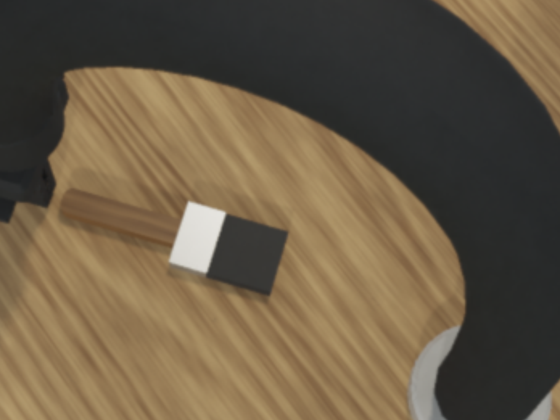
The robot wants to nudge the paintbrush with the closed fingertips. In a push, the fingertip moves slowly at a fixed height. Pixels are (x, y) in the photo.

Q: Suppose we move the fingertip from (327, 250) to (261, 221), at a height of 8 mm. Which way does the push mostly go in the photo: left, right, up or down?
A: left

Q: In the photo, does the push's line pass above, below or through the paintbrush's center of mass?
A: Above it

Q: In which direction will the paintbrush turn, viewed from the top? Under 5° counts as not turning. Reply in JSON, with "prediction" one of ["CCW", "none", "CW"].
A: {"prediction": "CCW"}
